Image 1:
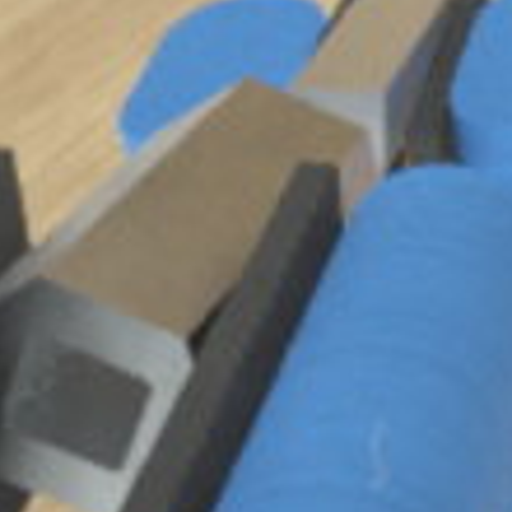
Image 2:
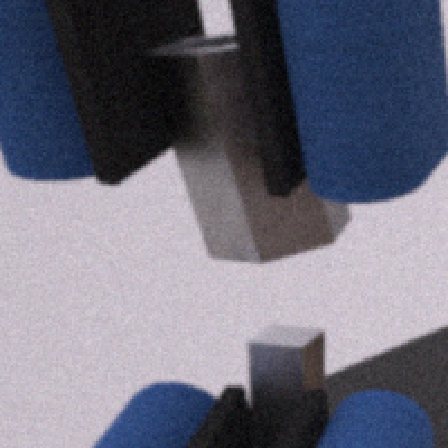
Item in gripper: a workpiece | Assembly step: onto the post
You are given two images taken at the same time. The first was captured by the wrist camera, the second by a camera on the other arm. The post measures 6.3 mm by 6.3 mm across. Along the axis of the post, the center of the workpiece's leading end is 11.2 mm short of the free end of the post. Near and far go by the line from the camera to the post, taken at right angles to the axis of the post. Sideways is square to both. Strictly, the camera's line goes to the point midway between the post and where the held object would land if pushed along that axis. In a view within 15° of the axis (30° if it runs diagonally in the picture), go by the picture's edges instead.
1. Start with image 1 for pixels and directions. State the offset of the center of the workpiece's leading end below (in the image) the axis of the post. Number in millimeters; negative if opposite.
-1.2
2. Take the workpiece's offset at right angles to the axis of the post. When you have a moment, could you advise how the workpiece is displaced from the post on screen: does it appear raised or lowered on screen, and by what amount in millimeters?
Raised, 1.2 mm
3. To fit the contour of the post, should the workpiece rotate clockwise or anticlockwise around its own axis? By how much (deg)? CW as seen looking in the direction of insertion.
22° anticlockwise
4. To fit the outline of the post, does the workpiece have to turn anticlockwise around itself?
yes
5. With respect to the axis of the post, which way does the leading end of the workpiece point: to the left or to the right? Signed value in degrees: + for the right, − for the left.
11
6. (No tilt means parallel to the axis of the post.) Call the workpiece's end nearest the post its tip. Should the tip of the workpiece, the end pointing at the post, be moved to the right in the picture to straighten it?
No
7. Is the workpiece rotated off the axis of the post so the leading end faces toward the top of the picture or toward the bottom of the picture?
up
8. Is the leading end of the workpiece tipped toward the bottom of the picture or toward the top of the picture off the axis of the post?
up
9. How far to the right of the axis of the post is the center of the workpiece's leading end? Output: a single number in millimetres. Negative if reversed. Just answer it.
-0.5
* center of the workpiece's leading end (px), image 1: (278, 185)
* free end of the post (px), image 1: (334, 134)
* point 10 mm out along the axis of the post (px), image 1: (293, 194)
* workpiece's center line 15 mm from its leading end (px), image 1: (152, 321)
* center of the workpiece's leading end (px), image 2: (283, 239)
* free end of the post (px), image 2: (286, 335)
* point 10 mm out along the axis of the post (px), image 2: (284, 252)
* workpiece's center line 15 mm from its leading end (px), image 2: (245, 110)
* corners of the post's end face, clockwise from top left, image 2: (245, 341), (272, 323), (325, 329), (301, 347)
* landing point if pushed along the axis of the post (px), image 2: (286, 331)
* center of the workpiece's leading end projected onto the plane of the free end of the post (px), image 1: (325, 118)
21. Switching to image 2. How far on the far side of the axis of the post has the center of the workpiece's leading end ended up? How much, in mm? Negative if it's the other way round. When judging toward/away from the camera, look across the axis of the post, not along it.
1.3
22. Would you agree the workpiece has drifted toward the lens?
No
